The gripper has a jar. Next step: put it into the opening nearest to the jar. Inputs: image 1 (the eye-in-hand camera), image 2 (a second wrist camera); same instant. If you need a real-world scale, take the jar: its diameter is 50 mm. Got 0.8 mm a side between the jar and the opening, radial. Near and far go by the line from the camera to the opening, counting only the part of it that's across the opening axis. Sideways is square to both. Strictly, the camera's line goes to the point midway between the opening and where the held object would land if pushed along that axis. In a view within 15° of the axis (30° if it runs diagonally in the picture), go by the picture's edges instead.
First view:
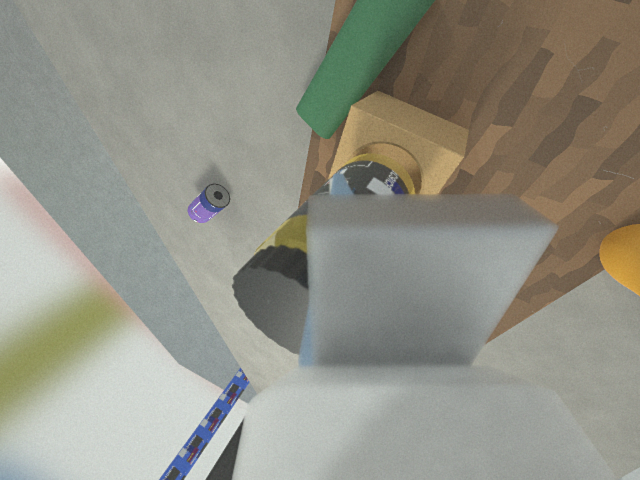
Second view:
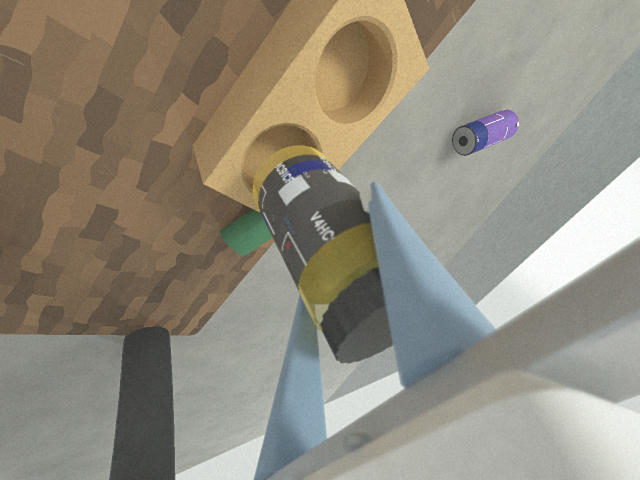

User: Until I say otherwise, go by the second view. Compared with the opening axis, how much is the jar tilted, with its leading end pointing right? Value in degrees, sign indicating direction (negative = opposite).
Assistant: 0
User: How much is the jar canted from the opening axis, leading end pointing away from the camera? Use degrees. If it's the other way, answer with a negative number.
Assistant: 0
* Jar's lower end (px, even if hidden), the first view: (373, 192)
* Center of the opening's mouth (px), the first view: (380, 183)
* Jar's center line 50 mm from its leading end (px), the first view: (342, 237)
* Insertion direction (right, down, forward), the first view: [0.45, -0.57, 0.69]
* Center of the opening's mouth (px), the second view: (284, 167)
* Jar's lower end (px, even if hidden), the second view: (292, 184)
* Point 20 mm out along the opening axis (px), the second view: (295, 182)
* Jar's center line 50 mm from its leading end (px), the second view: (329, 236)
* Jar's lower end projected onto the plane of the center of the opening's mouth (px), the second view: (282, 169)
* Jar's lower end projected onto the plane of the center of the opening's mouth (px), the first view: (381, 180)
